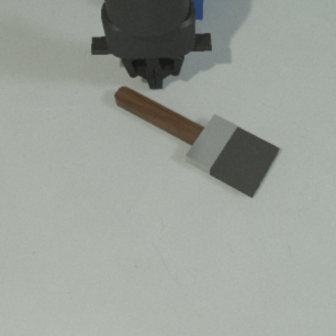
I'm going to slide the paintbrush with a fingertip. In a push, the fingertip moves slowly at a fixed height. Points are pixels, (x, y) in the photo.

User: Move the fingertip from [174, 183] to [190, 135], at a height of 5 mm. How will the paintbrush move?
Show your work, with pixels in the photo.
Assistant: In the photo, it goes mostly up.
The center of mass is at [204, 140].
The push's line passes left of the center of mass.
Pushing up, left of the center of mass, turns it clockwise.
Answer: It slides, and turns clockwise by about 25° (seen from above).
